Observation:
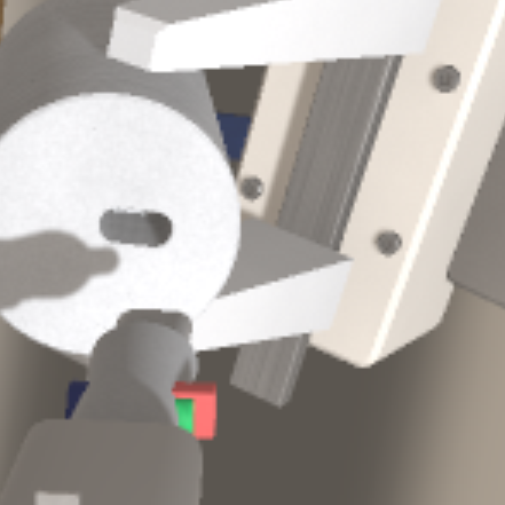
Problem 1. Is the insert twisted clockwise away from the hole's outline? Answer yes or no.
No
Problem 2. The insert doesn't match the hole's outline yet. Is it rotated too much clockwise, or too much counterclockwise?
It's rotated too much counterclockwise.
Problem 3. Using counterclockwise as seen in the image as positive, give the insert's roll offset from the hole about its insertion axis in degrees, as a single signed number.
10
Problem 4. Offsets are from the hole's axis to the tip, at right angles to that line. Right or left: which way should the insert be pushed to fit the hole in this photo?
It should be pushed to the left.
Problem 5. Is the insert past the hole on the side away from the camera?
Yes
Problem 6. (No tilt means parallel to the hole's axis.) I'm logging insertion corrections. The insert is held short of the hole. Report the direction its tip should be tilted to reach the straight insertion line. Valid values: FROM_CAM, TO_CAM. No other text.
TO_CAM
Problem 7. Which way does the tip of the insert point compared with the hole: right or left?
Right
